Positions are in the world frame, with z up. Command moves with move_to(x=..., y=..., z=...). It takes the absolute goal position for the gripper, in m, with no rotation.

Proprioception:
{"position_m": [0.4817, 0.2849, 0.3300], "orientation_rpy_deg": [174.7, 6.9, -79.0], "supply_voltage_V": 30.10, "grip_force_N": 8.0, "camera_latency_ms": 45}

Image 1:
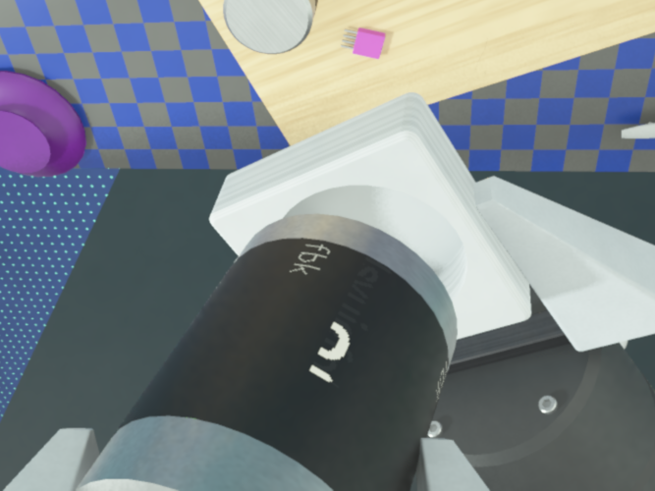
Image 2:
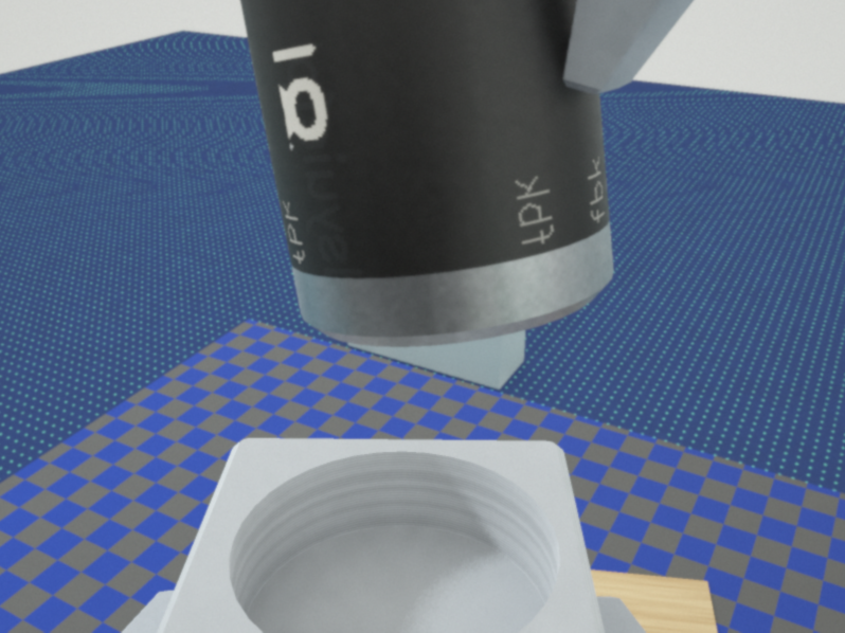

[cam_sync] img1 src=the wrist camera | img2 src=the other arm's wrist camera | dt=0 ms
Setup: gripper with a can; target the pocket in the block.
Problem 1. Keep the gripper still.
move_to(x=0.4817, y=0.2849, z=0.3300)
